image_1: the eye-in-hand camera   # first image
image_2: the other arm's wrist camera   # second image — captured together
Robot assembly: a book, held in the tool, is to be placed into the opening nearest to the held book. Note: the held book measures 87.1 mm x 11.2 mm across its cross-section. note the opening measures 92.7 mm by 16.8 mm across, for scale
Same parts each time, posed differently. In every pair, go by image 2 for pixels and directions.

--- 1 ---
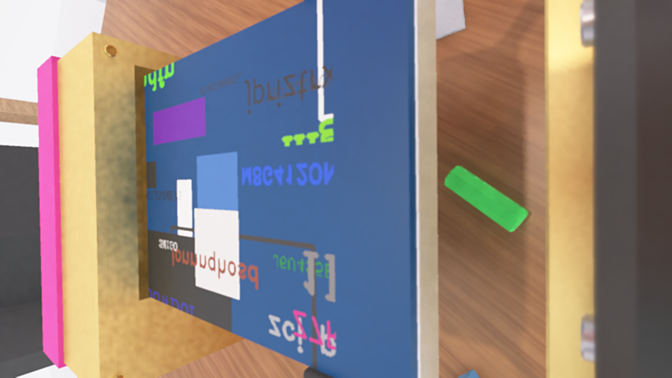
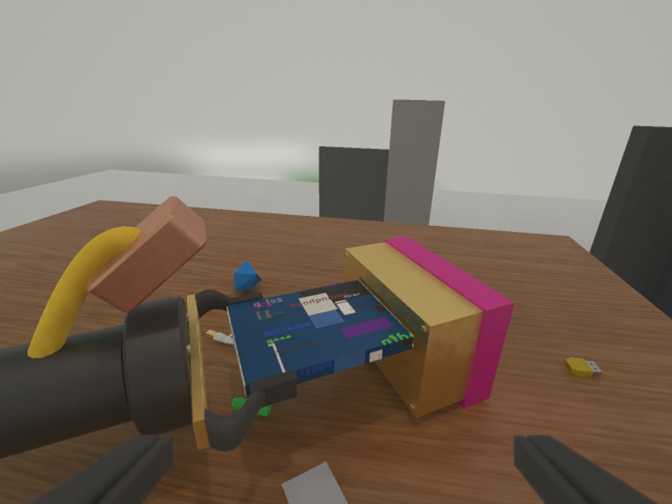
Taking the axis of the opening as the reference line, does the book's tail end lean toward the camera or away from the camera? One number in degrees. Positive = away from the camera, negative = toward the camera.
0

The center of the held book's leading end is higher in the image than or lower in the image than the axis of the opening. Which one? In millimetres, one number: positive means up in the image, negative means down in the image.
1

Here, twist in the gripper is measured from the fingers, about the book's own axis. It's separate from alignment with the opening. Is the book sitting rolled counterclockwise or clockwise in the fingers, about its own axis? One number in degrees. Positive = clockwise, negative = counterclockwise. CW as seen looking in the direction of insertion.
0

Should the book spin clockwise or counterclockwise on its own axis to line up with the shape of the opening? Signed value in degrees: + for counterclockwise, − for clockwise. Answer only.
0
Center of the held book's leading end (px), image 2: [383, 309]
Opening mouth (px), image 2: [384, 310]
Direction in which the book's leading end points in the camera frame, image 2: [0.91, -0.14, 0.38]
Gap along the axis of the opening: 1 mm

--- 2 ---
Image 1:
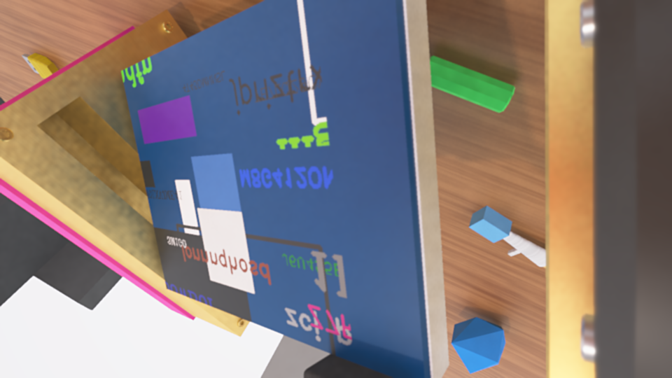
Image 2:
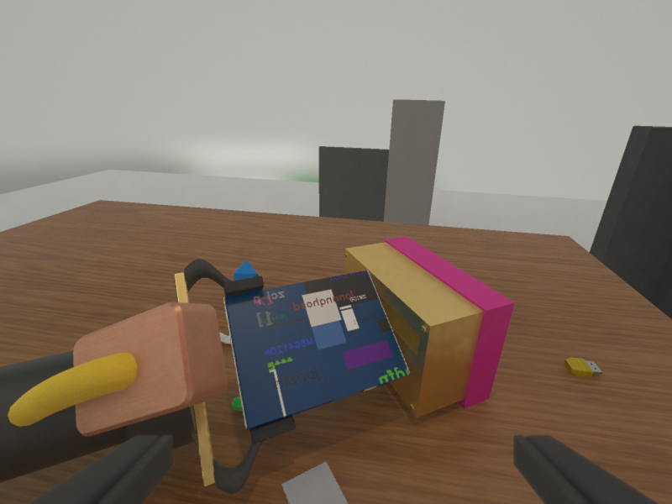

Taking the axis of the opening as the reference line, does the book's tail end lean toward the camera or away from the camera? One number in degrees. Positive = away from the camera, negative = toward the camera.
0

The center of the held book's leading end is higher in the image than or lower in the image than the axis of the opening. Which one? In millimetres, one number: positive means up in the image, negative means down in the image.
-8

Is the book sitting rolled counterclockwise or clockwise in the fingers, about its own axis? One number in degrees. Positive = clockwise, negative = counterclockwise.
-10

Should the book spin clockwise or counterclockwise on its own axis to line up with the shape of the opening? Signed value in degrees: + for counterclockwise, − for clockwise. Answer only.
34
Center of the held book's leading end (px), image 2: [385, 320]
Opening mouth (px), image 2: [384, 310]
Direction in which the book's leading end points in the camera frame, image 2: [0.91, -0.14, 0.38]
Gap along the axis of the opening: 3 mm
